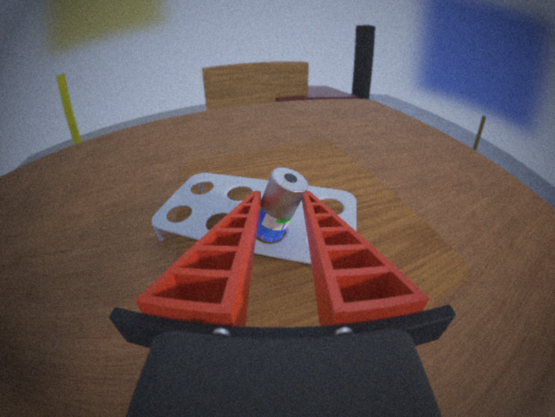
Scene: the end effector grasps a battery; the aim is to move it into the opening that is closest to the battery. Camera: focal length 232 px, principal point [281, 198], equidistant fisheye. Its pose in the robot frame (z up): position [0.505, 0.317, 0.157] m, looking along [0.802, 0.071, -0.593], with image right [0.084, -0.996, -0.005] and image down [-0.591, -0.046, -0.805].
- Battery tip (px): [267, 229]
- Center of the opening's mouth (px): [269, 230]
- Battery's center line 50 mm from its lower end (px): [290, 178]
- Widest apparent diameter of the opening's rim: 32 px
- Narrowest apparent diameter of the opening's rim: 23 px
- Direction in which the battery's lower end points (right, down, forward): [-0.34, 0.74, 0.58]
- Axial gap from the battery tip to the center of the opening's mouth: 6.1 mm
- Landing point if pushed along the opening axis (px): [267, 234]
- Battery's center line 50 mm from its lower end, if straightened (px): [264, 173]
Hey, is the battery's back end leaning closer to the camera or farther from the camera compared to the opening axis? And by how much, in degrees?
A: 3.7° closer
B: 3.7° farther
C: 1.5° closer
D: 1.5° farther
A
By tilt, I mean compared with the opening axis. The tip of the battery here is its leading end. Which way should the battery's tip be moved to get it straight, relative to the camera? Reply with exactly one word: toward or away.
toward
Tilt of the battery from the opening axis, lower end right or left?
Left
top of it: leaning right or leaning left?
right
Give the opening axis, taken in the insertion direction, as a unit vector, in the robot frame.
[0.00, 0.00, -1.00]
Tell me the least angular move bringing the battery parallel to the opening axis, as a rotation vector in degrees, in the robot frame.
[-20, 0, 0]
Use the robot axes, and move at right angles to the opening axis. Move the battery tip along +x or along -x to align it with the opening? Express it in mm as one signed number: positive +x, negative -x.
4.5
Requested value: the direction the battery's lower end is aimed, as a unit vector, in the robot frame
[0.00, 0.35, -0.94]
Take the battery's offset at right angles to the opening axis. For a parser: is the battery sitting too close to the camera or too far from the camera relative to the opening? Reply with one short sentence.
It is too close to the camera.
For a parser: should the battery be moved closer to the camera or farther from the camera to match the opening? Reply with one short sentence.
It should be moved farther from the camera.
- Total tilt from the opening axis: 20.3°
